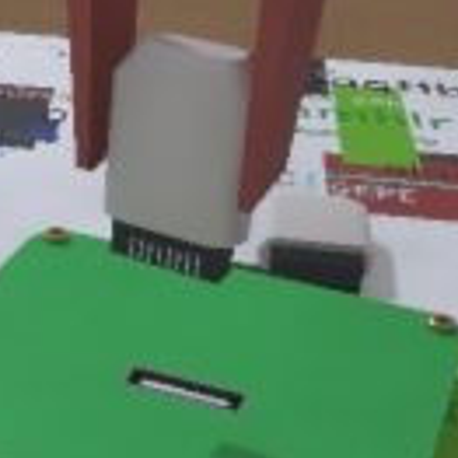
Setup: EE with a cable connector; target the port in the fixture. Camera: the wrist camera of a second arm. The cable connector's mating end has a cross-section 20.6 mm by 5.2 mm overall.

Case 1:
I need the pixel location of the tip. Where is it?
(169, 263)
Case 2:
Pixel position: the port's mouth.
(184, 388)
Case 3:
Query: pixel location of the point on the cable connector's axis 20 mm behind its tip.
(182, 151)
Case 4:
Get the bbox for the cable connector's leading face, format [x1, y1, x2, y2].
[109, 241, 230, 285]
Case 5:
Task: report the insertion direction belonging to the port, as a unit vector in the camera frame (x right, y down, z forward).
[-0.03, 0.81, 0.59]
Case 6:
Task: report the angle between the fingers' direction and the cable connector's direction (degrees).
7
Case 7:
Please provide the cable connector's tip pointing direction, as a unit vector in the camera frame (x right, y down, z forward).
[-0.04, 0.81, 0.58]
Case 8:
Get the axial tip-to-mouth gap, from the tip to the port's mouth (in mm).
24.2
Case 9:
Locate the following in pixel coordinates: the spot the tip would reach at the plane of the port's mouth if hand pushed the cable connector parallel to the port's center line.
(155, 382)
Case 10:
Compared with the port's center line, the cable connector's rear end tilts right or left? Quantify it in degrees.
0°
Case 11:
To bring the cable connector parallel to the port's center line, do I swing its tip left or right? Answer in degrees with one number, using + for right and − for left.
0
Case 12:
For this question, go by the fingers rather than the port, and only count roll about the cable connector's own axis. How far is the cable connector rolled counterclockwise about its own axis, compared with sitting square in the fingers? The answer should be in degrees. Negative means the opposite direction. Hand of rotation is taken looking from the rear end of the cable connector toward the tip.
-3
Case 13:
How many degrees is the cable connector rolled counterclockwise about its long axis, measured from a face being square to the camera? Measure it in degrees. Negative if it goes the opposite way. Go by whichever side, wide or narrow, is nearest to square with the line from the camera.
-24
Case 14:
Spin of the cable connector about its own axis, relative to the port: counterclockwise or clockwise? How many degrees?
8° clockwise
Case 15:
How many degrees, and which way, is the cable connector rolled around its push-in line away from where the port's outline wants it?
8° clockwise.
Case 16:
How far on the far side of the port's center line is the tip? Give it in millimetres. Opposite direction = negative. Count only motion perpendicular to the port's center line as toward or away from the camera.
1.2
